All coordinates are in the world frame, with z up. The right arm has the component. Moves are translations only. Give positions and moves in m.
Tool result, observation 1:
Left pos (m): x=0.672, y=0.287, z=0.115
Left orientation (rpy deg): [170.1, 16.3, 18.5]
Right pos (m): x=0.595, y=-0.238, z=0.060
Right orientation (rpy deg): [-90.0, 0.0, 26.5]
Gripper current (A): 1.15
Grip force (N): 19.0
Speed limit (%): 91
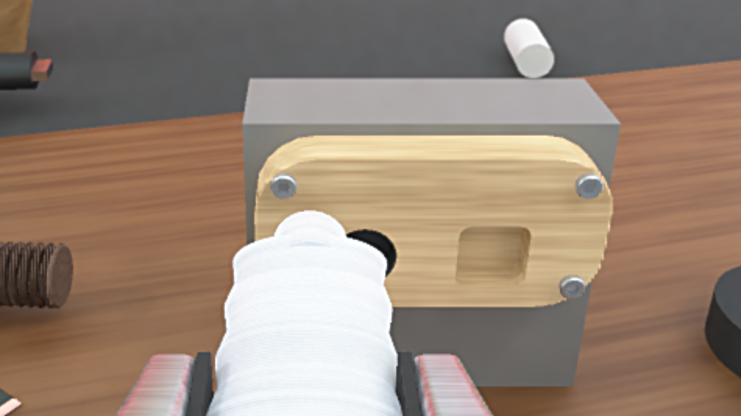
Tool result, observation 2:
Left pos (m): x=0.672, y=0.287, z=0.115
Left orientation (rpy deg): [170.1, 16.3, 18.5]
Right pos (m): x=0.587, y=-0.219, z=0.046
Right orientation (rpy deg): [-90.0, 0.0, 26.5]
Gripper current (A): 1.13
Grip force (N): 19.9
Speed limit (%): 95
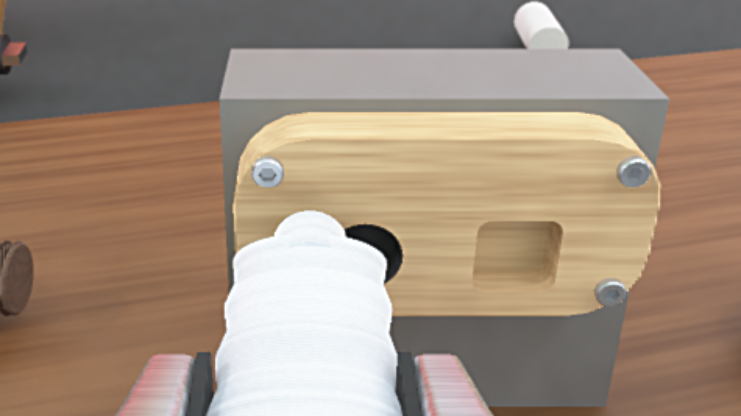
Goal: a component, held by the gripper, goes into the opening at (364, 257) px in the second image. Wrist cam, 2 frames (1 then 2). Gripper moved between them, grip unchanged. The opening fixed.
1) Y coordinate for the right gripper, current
-0.219 m

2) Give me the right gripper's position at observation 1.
x=0.595, y=-0.238, z=0.060
